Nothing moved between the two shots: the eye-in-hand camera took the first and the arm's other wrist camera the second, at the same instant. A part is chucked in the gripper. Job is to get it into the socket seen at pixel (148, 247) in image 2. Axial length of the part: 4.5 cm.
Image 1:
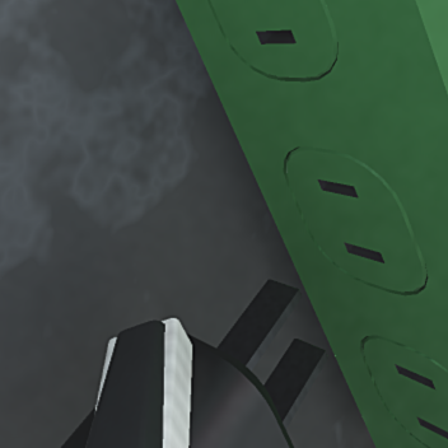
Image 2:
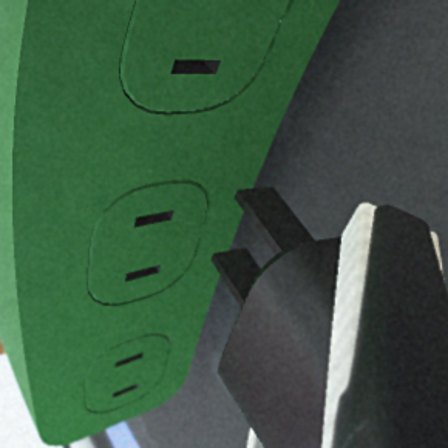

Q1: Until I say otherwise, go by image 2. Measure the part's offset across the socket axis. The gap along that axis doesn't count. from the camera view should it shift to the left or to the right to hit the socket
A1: to the left

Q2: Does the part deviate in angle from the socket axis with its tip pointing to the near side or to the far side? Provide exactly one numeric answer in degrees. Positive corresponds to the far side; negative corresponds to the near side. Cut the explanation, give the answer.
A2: 1

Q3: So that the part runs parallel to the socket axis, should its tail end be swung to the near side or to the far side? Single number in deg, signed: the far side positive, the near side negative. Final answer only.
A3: 1

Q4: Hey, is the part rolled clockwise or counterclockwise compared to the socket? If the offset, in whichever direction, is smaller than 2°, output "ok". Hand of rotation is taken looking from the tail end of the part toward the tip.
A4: ok

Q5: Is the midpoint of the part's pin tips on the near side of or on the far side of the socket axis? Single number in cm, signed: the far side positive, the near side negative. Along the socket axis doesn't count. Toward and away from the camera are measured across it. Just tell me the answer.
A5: -0.50

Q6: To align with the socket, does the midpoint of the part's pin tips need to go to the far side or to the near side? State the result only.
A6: far side

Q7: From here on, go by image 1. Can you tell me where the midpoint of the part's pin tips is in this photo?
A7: (299, 316)

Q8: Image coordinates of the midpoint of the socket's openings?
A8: (350, 221)

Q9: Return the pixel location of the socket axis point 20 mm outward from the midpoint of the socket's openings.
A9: (277, 321)

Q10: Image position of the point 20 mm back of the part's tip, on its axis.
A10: (223, 429)

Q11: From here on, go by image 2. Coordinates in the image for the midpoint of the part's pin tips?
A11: (239, 222)

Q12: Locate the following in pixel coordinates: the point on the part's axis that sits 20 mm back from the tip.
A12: (308, 320)

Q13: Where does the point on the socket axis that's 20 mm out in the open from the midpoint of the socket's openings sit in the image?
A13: (202, 333)

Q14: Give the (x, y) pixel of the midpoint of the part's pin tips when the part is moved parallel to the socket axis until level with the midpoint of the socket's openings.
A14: (207, 181)

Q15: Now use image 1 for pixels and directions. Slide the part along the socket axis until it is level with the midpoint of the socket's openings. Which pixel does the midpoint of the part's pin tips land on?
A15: (333, 268)

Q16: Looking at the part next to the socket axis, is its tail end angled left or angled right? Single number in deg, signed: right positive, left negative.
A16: 1
